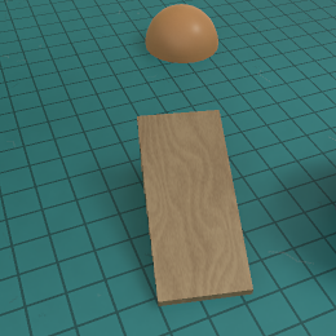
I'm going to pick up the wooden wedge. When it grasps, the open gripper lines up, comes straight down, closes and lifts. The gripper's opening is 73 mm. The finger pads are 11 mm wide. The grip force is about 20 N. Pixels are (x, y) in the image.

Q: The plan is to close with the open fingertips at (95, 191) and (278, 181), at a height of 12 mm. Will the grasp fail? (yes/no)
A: no
